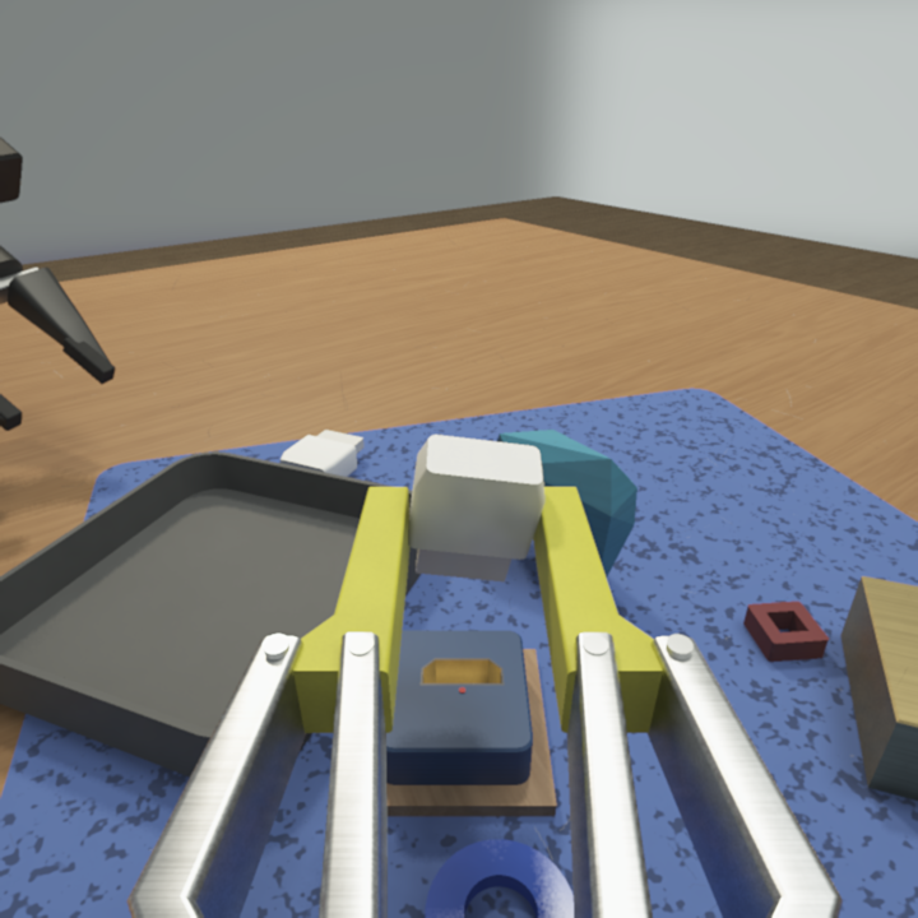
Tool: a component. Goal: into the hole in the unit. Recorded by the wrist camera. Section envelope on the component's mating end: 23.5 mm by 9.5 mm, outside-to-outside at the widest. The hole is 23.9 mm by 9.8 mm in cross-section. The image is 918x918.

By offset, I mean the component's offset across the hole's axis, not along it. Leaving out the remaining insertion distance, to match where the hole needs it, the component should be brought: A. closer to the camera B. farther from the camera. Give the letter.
B
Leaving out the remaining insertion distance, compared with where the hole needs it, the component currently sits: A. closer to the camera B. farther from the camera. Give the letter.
A
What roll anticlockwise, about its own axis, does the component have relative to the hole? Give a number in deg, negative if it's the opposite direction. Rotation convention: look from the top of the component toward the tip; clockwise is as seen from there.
0.0
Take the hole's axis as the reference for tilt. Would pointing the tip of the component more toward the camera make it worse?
No
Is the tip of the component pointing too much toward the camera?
No
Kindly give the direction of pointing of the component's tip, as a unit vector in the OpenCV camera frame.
[-0.14, 0.72, 0.68]
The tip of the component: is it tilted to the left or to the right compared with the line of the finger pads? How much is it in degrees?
left, 8.1°
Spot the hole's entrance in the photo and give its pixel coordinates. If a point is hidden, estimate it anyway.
[462, 671]
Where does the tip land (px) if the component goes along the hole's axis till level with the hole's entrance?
[460, 687]
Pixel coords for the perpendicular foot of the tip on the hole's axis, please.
[462, 549]
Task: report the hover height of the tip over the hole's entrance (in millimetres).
46.0 mm
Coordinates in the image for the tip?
[460, 563]
